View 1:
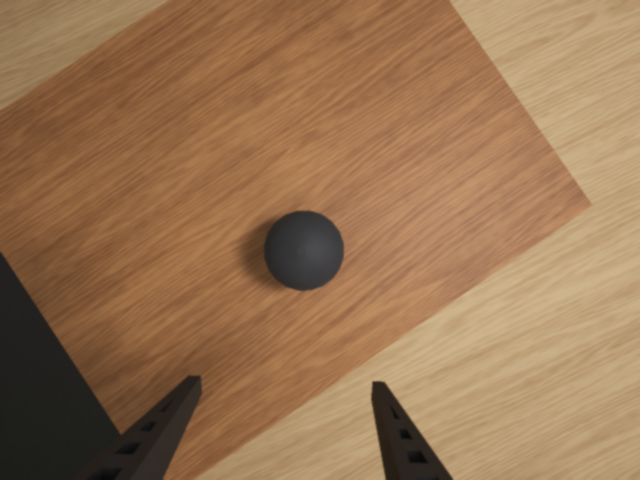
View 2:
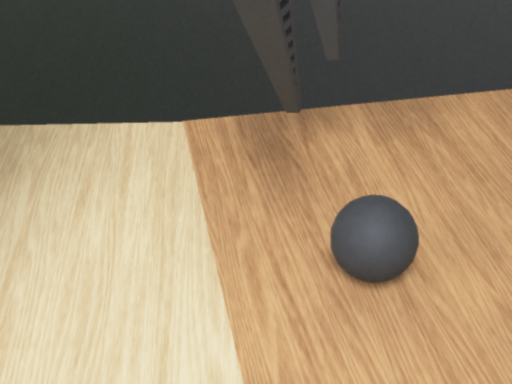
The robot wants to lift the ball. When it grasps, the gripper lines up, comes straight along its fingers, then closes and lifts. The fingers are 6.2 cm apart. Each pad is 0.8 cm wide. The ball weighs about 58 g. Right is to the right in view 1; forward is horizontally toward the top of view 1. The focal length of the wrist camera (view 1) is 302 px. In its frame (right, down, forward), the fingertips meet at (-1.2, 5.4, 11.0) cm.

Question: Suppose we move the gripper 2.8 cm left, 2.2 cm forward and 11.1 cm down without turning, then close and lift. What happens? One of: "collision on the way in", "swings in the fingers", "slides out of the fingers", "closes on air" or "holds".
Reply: collision on the way in
